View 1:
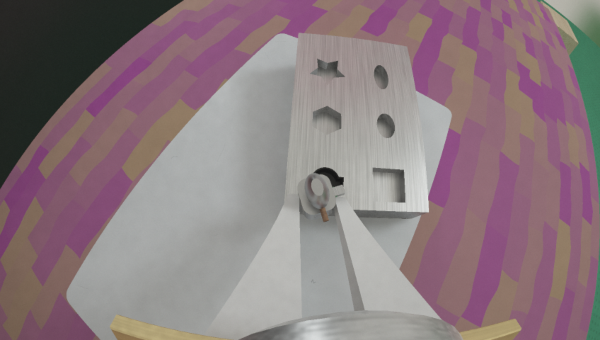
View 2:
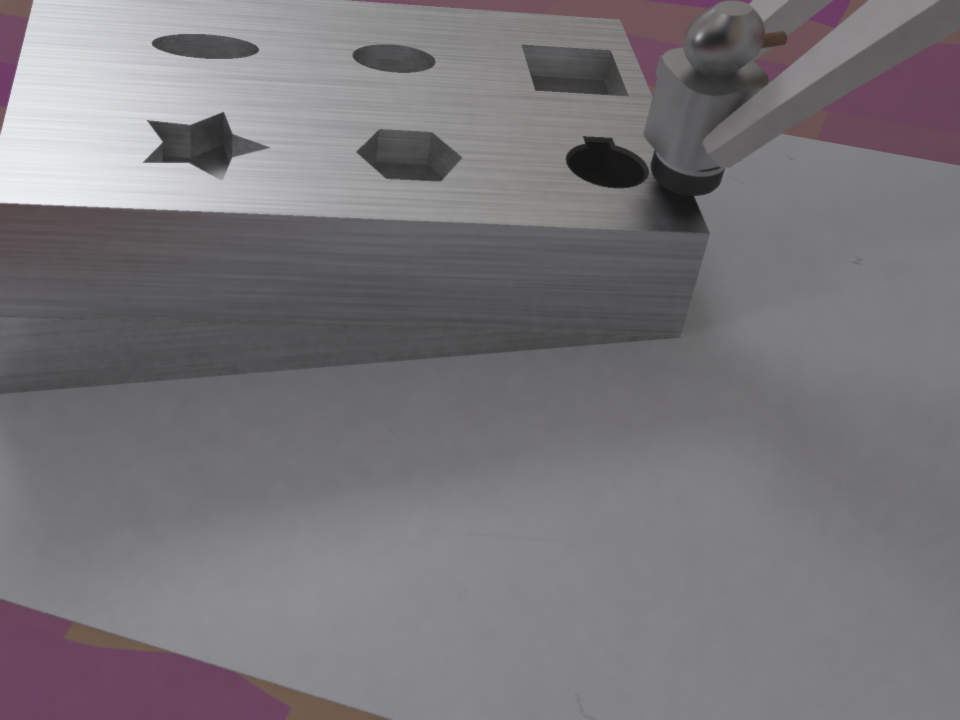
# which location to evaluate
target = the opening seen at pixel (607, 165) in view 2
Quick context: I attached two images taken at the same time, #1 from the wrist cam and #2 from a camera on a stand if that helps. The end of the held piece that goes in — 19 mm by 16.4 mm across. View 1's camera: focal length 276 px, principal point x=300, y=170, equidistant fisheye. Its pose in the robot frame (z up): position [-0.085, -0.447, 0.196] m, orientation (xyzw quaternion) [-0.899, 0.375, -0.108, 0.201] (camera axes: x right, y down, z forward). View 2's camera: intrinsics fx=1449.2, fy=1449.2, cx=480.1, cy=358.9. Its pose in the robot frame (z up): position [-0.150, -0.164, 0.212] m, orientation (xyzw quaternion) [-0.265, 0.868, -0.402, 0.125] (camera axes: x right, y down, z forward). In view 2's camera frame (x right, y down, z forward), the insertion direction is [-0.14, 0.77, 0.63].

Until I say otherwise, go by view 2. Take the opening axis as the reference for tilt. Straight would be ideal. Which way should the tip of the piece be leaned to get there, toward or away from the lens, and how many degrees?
Toward the lens, 4°

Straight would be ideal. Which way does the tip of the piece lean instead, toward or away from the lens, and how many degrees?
Away from the lens, 4°

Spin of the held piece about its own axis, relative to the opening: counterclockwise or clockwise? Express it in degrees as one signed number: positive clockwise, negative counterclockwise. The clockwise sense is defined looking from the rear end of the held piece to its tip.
-20

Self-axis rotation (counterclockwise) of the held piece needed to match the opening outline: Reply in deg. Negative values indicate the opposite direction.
-20

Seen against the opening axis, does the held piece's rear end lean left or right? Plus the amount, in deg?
right, 1 degree

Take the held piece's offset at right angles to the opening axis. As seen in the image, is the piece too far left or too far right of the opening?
Too far right

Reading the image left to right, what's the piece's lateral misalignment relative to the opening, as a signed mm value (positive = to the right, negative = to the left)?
+17.7 mm

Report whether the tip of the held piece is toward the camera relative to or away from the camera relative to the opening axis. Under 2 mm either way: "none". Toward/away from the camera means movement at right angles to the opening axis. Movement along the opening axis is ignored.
none
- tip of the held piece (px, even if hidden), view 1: x=315, y=204
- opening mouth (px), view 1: x=325, y=181
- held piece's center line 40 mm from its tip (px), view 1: x=317, y=188
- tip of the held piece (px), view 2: x=685, y=174
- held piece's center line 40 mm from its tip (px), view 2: x=729, y=19
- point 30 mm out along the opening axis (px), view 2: x=633, y=46
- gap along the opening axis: 2.1 mm
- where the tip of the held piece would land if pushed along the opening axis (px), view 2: x=683, y=182
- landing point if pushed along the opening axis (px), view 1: x=315, y=205

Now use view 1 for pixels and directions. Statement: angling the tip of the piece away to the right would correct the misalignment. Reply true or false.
false

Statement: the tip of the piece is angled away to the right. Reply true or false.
true
